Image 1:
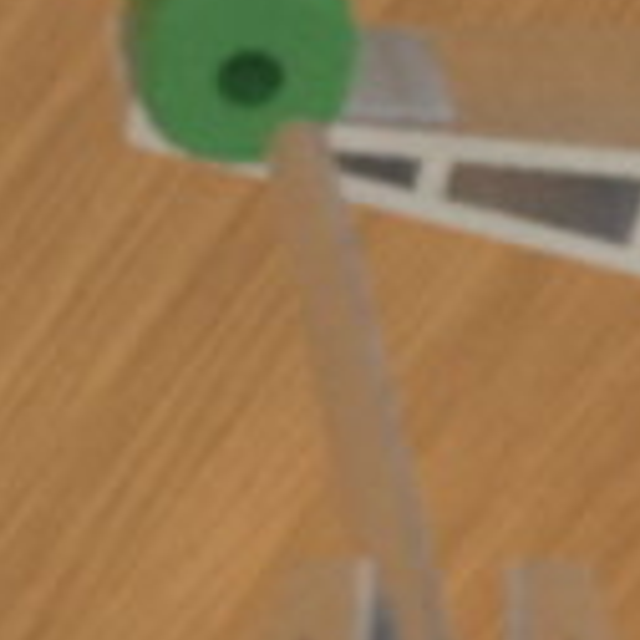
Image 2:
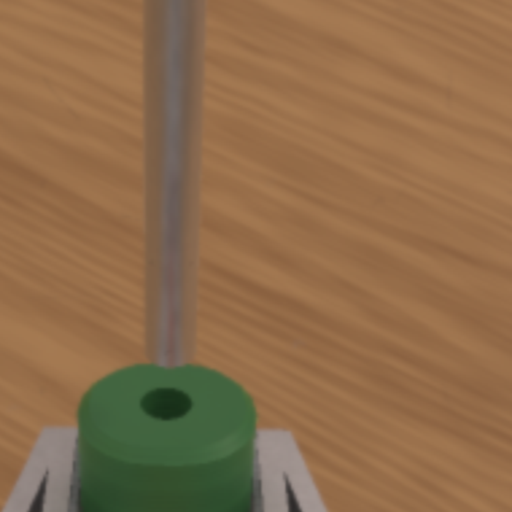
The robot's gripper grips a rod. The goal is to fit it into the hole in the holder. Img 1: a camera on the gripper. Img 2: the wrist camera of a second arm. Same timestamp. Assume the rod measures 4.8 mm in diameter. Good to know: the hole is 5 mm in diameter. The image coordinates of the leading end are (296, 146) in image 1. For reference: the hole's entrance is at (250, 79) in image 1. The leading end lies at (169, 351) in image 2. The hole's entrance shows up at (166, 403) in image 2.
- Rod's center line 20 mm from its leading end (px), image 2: (172, 151)
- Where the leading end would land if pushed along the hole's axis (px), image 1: (281, 79)
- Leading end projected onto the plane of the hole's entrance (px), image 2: (169, 418)
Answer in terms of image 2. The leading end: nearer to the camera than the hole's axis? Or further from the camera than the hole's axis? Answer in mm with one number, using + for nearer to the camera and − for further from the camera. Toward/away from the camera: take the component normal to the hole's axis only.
2
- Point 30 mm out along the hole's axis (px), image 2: (169, 113)
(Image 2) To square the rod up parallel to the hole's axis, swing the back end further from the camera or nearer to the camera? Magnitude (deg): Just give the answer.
0.0 deg
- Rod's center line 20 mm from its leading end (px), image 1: (340, 340)
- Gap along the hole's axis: 8 mm
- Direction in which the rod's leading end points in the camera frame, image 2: [-0.02, 0.78, 0.62]
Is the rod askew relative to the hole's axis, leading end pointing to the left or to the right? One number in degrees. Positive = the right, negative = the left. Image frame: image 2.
0.0
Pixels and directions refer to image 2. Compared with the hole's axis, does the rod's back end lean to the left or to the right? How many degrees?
0.0 deg
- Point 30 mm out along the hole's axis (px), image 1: (310, 365)
